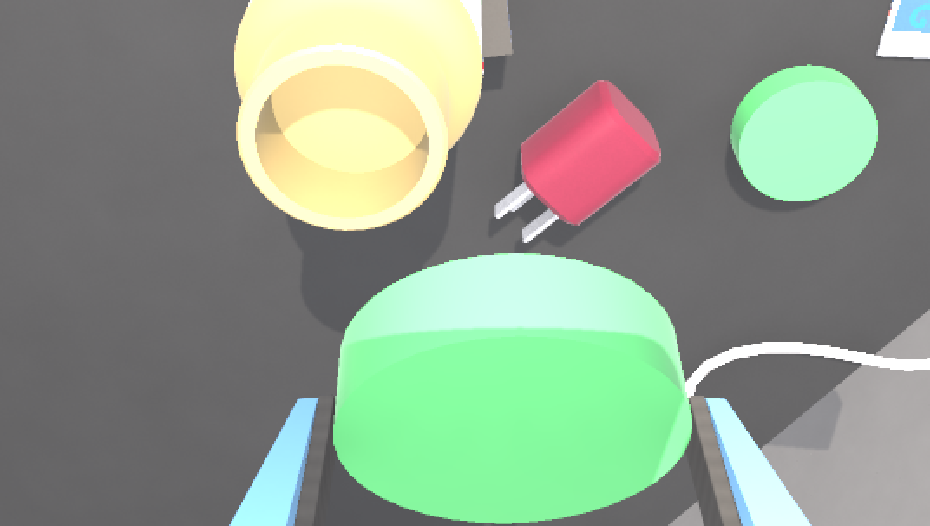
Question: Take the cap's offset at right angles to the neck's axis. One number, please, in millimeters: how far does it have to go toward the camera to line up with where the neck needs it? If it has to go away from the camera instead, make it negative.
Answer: -4 mm
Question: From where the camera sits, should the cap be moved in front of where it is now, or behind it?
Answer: behind
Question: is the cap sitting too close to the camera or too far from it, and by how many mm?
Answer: too close to the camera, 4 mm
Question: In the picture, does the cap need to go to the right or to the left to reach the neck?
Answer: It needs to go to the left.
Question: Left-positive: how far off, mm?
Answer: -27 mm
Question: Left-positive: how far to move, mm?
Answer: 27 mm
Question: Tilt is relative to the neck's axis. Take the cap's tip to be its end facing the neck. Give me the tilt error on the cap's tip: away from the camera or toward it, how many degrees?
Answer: Toward the camera, 14°
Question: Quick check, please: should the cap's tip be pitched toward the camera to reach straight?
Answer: No
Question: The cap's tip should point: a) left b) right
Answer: b
